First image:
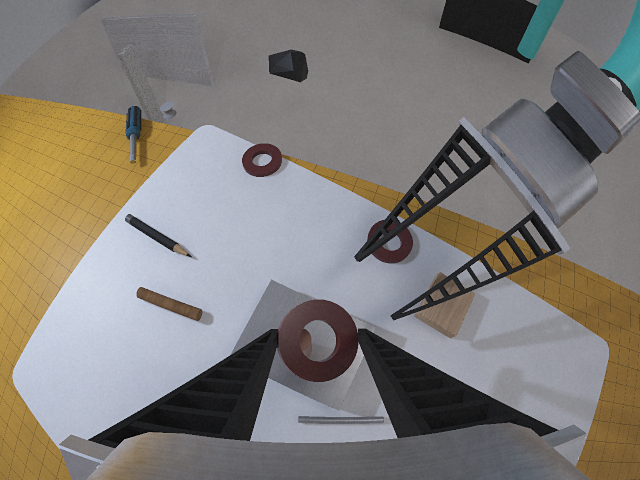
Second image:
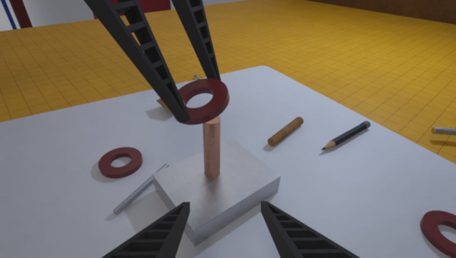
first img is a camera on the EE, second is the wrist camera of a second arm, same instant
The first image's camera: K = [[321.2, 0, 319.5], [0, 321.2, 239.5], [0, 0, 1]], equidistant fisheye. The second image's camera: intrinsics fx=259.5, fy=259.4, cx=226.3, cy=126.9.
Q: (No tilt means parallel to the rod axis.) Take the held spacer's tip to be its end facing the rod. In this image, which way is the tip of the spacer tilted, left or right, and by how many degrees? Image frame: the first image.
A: Left, 17 degrees
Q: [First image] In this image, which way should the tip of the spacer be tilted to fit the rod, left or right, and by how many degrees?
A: Right, 17 degrees
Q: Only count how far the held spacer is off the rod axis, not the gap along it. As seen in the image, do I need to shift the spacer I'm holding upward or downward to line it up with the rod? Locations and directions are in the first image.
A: upward
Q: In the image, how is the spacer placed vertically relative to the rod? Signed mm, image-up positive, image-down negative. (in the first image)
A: -3 mm
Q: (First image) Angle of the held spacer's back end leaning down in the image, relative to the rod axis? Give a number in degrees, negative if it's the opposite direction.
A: 8
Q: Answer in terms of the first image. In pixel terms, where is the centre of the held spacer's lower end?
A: (316, 340)
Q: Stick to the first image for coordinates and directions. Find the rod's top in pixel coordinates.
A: (299, 339)
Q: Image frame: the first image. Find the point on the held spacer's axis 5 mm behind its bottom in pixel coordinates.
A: (319, 340)
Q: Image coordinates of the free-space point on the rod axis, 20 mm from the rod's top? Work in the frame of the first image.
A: (297, 334)
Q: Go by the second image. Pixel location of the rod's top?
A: (211, 118)
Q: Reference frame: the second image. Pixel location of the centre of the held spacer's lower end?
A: (200, 103)
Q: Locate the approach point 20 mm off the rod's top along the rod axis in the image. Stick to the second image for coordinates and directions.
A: (211, 96)
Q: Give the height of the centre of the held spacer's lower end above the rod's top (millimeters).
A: 18
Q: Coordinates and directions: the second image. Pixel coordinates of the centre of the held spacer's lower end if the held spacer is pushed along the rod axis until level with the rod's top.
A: (201, 123)
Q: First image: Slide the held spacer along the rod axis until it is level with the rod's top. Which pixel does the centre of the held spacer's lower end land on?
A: (316, 344)
